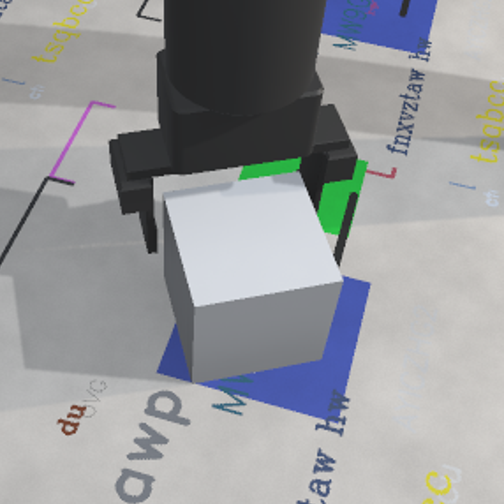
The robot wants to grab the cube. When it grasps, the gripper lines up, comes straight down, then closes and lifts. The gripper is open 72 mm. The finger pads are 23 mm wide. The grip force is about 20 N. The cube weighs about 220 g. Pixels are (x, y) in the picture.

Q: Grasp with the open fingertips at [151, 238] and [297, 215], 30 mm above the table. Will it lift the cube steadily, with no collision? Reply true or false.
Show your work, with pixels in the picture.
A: Way in: clear.
The fingers overlap it by 33 mm from their tips.
Width at the pads: 62 mm
Once gripped, the pads press on it head-on.
Weight: about 220 g
Center of mass: [244, 278], 30 mm horizontally from the middle of where it's gripped
The pads can hold that.
Answer: true
